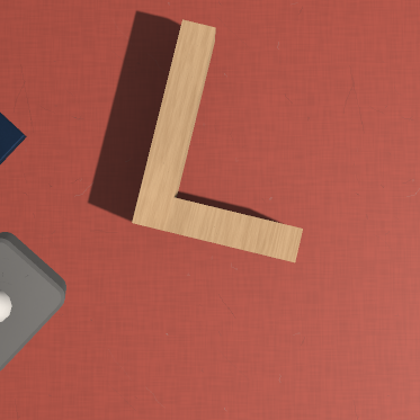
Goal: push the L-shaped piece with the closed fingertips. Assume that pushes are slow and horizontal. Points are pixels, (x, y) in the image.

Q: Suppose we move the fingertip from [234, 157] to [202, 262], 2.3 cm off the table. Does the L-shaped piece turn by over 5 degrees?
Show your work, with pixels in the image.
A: In the image, it goes mostly down.
The center of mass is at [197, 167].
The push's line passes right of the center of mass.
Pushing down, right of the center of mass, turns it clockwise.
Answer: Yes
